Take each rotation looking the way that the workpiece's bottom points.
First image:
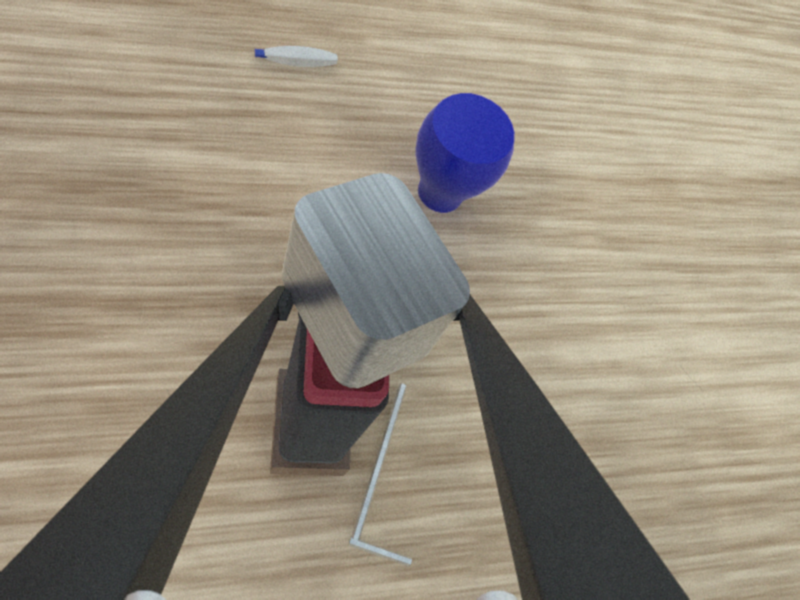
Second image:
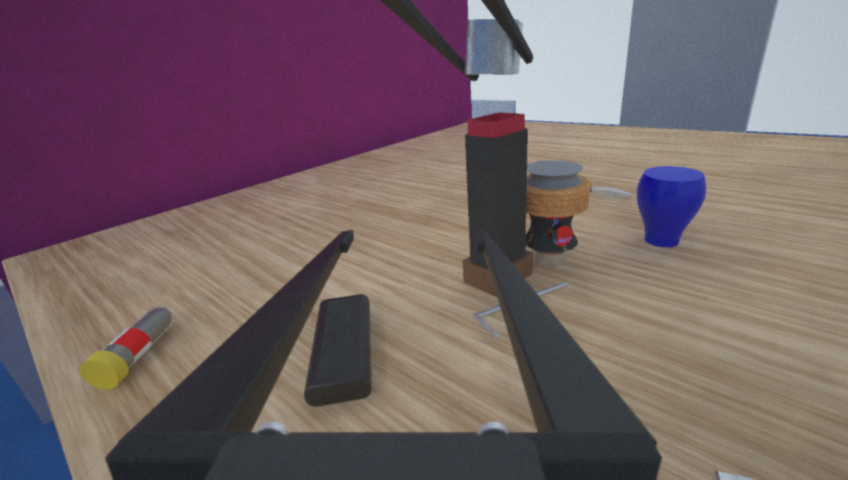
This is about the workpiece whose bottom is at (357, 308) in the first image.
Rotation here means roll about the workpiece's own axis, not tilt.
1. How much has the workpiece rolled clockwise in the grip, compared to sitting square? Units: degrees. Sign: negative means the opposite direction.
-30.6
